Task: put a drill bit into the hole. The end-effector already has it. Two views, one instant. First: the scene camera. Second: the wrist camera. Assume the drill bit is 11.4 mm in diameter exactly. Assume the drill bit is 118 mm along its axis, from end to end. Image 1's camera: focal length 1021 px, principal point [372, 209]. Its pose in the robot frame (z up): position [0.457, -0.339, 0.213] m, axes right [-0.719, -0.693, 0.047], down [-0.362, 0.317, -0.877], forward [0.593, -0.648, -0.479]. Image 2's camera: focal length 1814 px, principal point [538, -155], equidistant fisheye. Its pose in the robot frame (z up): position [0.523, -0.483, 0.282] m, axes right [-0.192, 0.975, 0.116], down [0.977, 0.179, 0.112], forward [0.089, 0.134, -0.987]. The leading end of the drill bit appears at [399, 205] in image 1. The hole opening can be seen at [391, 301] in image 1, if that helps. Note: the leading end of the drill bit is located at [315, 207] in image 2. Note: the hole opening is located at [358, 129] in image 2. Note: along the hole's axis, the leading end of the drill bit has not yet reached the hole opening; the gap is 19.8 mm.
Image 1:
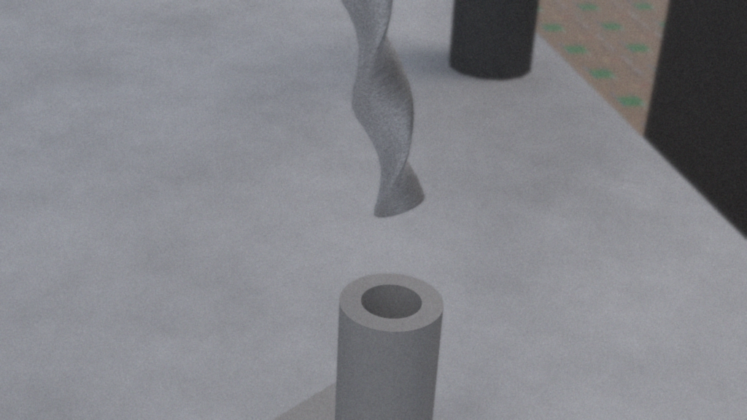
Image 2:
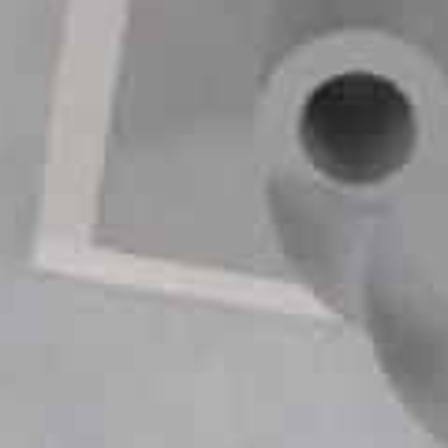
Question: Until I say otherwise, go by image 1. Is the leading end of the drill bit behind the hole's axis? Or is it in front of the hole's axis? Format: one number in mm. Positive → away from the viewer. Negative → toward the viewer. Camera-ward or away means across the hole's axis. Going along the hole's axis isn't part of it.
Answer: 5
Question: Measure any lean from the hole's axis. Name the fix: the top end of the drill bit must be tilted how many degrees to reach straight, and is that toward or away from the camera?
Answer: 14 degrees away from the camera
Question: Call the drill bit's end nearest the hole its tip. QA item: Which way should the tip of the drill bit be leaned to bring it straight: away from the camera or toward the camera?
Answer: The tip should be leaned 14° toward the camera.
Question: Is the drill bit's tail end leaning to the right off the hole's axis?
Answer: No
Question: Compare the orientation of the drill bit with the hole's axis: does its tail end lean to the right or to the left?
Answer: Left
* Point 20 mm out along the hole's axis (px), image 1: [397, 216]
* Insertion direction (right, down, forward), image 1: [-0.05, 0.88, 0.48]
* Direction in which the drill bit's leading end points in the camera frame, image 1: [0.14, 0.73, 0.66]
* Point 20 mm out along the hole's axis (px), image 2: [362, 185]
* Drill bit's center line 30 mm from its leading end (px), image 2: [425, 323]
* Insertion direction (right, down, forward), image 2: [-0.12, -0.11, 0.99]
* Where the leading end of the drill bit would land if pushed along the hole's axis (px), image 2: [316, 149]
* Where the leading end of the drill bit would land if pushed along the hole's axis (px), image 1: [393, 288]
